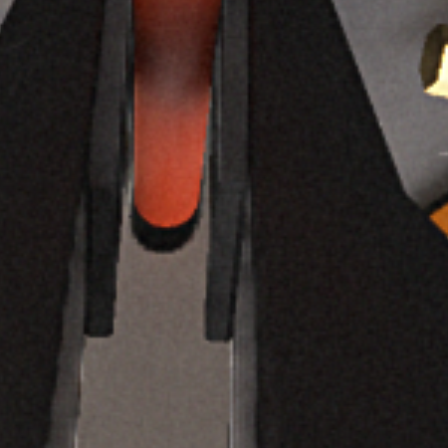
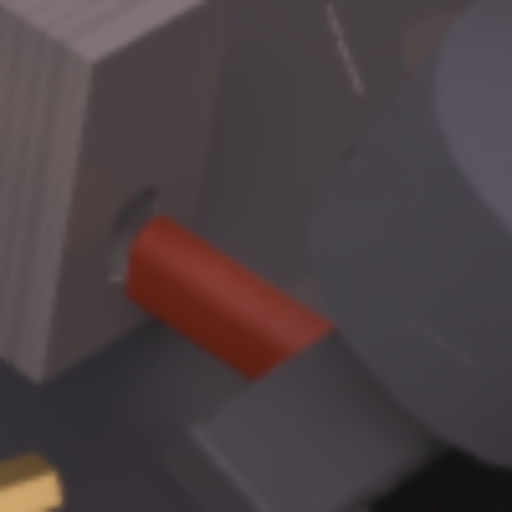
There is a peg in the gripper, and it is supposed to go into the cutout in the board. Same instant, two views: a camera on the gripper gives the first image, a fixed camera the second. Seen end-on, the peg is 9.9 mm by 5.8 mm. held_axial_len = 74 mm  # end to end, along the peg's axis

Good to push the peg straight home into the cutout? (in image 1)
Not yet. Twist the peg 2.6° clockwise, as seen from its back end. Move the peg 1 mm closer to the camera. Then push it straight in.
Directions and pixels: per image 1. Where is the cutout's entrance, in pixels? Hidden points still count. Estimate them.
(165, 194)
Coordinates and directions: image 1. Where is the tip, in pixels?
(167, 173)
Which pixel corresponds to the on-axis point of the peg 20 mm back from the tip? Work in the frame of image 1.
(171, 96)
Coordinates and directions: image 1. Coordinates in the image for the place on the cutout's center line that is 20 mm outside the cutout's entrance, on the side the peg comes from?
(169, 121)
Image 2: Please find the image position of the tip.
(145, 256)
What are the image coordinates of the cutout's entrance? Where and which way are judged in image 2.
(132, 235)
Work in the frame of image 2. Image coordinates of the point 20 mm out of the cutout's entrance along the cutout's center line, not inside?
(294, 342)
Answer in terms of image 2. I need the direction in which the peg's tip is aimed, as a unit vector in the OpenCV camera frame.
[-0.63, -0.51, 0.59]
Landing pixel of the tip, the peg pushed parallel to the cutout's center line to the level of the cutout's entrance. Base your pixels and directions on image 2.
(130, 246)
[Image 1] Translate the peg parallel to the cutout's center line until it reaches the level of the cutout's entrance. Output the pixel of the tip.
(167, 180)
